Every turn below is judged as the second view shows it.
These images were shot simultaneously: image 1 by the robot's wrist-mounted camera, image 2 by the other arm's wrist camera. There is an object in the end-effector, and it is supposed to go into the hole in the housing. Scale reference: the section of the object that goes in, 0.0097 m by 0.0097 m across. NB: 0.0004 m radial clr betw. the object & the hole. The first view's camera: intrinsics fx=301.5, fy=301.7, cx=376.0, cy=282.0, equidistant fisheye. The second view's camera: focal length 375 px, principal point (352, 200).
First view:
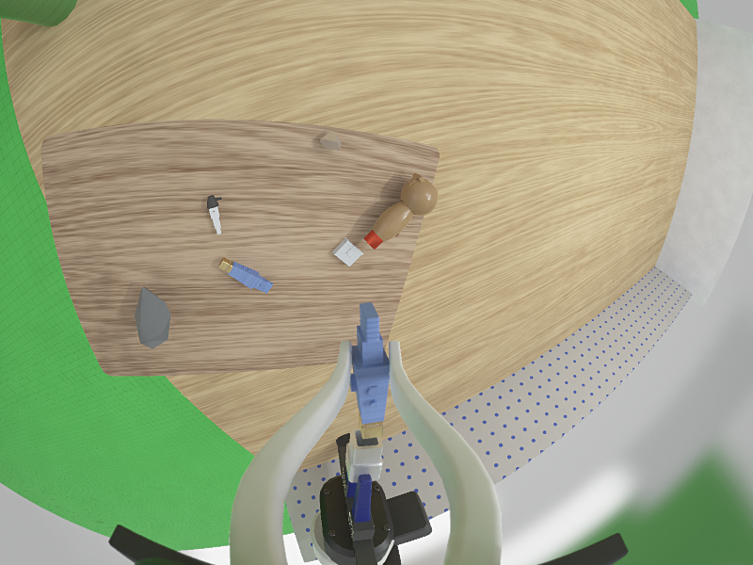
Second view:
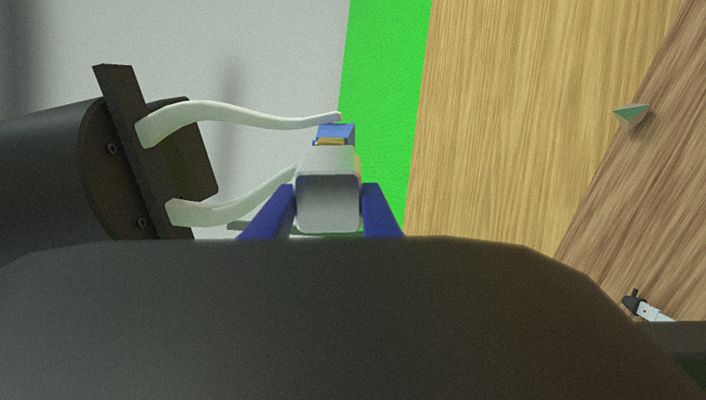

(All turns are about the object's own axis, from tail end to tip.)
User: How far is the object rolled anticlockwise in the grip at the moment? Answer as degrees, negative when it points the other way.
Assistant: -12

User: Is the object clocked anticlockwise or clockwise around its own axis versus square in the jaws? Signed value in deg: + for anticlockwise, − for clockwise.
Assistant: -12
